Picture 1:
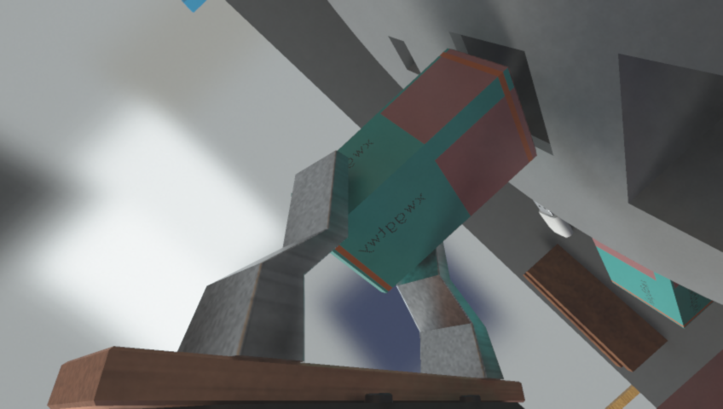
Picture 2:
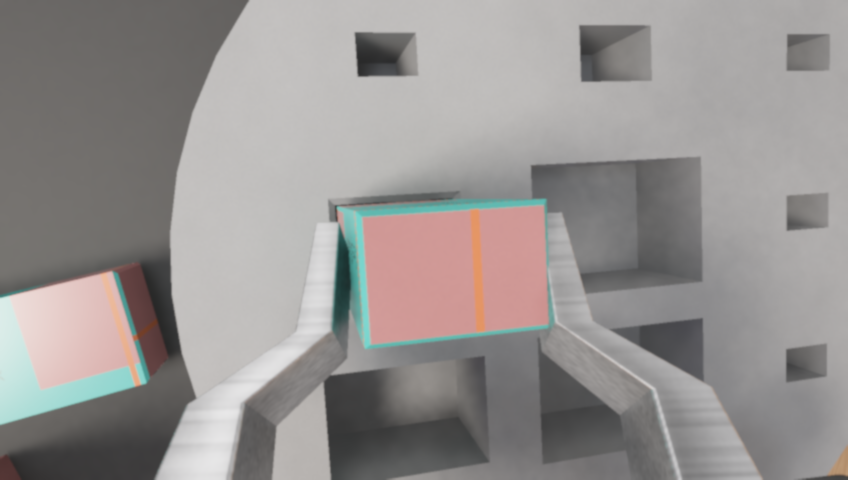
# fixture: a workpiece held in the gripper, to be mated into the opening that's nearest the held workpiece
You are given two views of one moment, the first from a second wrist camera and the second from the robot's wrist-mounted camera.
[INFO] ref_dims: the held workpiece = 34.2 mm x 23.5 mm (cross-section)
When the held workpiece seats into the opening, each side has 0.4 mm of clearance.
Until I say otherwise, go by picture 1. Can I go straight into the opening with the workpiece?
Yes. It's lined up and straight, so guide it straight in.
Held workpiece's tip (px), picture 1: (495, 100)
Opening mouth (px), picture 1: (502, 95)
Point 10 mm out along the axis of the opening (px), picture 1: (476, 118)
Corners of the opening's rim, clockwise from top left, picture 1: (455, 38), (520, 56), (547, 149), (490, 121)
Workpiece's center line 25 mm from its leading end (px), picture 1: (432, 159)
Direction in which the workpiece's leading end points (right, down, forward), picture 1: [0.73, -0.68, -0.02]
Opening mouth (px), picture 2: (398, 243)
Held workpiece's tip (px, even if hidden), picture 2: (399, 243)
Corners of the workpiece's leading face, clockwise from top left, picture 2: (340, 209), (452, 202), (456, 275), (346, 286)
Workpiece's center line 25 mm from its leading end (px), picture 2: (416, 251)
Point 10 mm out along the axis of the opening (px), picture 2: (404, 246)
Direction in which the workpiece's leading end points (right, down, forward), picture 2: [-0.21, -0.07, 0.98]
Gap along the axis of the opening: 0.003 m
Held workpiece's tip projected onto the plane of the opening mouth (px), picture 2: (398, 242)
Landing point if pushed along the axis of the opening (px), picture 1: (502, 95)
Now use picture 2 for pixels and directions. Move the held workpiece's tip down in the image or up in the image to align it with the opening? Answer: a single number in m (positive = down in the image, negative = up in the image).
0.000
